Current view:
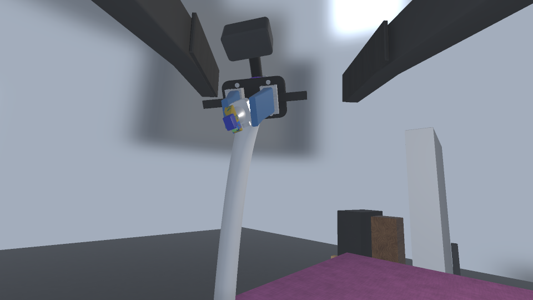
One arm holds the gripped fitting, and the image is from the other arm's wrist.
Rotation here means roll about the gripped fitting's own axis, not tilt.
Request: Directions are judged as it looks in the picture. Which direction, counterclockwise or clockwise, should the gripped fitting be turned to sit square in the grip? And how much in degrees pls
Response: 14° clockwise

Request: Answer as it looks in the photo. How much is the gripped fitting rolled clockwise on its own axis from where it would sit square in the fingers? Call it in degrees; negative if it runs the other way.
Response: -14

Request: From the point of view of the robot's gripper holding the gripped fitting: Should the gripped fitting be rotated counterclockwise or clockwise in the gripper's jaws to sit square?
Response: counterclockwise
